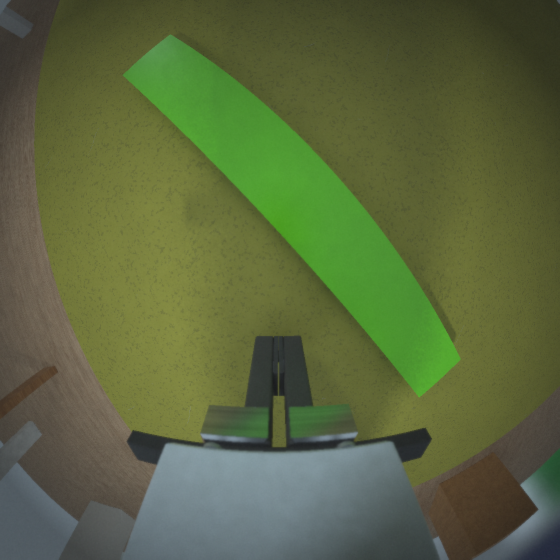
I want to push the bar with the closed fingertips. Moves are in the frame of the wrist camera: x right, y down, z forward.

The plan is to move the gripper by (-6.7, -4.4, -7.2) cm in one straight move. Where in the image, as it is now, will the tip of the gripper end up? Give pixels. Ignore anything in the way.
(44, 243)

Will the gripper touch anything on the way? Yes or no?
No
